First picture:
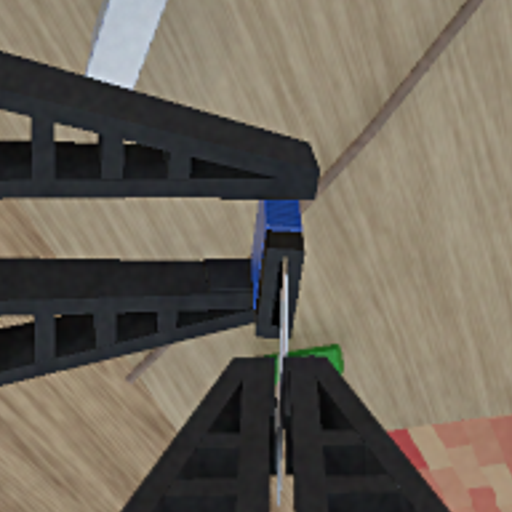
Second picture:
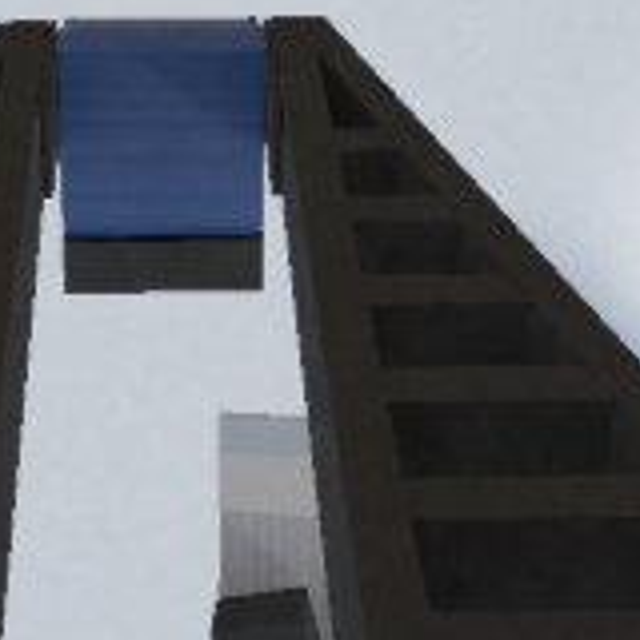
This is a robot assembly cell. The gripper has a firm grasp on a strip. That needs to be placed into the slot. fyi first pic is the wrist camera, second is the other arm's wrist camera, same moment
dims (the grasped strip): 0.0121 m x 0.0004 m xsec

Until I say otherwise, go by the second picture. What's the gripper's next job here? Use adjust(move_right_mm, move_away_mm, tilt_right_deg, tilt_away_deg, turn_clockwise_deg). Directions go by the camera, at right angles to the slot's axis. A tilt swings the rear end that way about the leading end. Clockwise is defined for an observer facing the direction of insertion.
adjust(-10.9, 0.7, 0, 4, 8)
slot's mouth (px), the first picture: (279, 295)
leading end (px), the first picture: (286, 292)
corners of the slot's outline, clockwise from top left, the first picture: (281, 262), (287, 262), (277, 327), (271, 326)
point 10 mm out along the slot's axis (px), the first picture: (282, 335)
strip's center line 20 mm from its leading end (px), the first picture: (281, 384)
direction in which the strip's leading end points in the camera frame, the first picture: [0.05, -0.67, 0.74]
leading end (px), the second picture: (284, 416)
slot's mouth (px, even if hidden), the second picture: (163, 278)
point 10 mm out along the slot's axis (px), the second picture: (165, 375)
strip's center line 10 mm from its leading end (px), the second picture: (283, 513)
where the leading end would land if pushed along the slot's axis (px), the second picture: (286, 281)
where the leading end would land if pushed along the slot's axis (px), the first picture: (281, 237)
